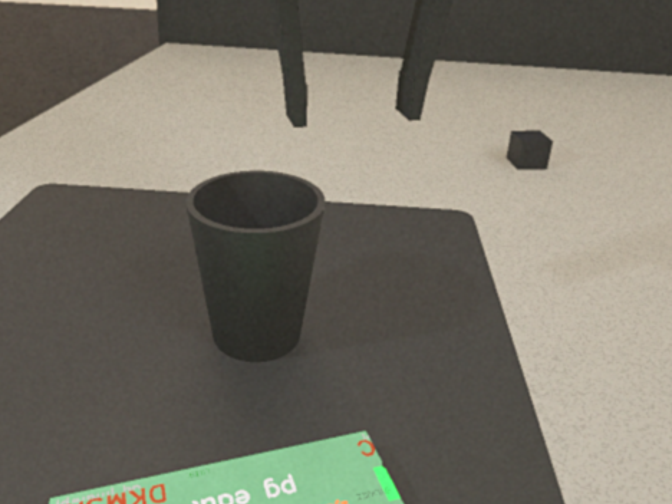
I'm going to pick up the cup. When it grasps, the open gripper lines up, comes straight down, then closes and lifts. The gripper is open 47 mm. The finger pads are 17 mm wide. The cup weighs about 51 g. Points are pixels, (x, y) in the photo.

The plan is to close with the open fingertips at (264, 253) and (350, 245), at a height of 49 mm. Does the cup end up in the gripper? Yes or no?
Yes
